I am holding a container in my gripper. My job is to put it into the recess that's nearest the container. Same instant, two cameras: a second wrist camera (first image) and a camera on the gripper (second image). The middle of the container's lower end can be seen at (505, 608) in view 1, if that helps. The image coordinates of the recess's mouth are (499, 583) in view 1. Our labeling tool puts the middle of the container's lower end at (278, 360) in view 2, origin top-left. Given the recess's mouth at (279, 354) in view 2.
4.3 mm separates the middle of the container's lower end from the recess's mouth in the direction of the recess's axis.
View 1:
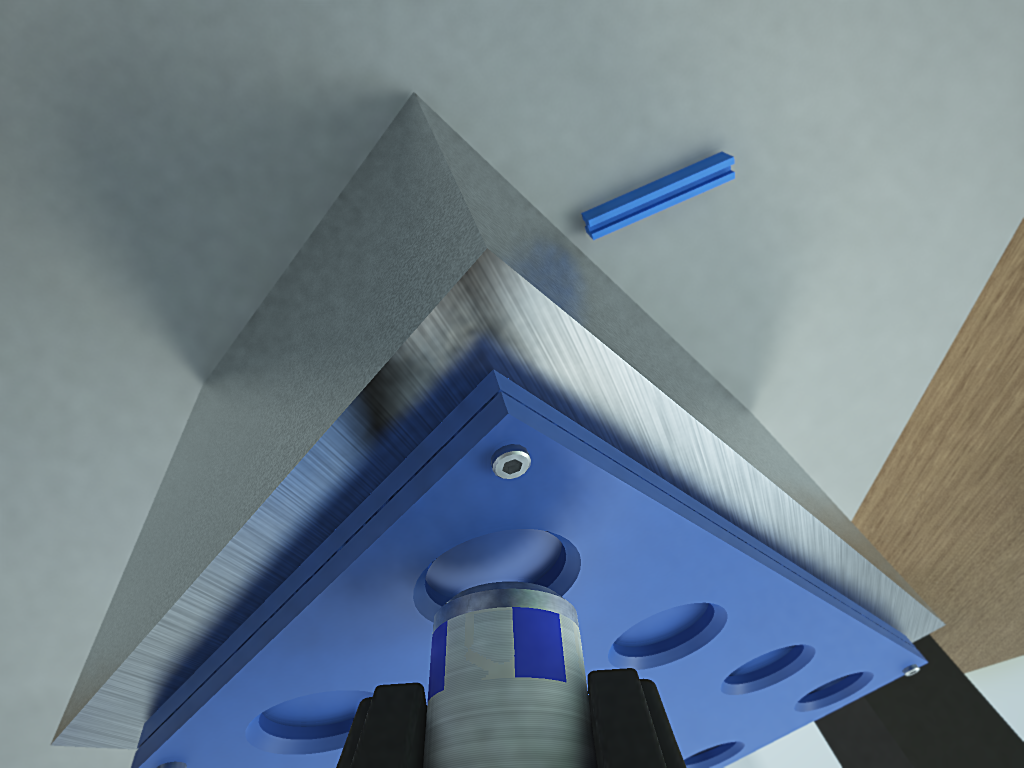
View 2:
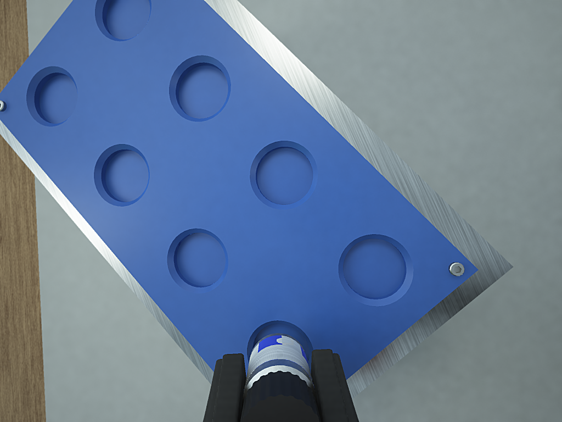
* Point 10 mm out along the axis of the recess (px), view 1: (513, 643)
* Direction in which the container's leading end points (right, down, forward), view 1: [-0.04, -0.69, 0.73]
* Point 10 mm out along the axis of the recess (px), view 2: (275, 368)
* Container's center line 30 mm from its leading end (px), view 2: (279, 407)
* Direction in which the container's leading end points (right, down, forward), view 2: [-0.02, 0.07, 1.00]
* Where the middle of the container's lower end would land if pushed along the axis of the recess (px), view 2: (279, 354)
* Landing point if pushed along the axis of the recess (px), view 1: (499, 583)
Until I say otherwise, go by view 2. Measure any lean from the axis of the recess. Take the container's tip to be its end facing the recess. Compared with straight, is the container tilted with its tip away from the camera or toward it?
It's tilted with its tip away from the camera.
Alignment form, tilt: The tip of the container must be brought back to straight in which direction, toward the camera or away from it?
The tip must be brought back 8° toward the camera.
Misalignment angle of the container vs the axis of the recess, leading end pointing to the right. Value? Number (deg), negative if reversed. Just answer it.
-9
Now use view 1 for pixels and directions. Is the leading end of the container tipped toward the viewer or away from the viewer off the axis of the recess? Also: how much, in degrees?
Toward, 5 degrees
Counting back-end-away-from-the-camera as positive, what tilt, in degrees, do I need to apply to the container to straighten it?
-5 degrees
